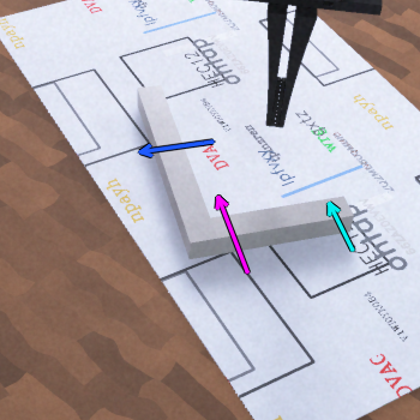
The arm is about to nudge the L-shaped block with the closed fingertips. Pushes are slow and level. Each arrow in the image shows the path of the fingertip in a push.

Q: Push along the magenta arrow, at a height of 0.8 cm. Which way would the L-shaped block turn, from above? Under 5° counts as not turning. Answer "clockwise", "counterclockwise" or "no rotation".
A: no rotation
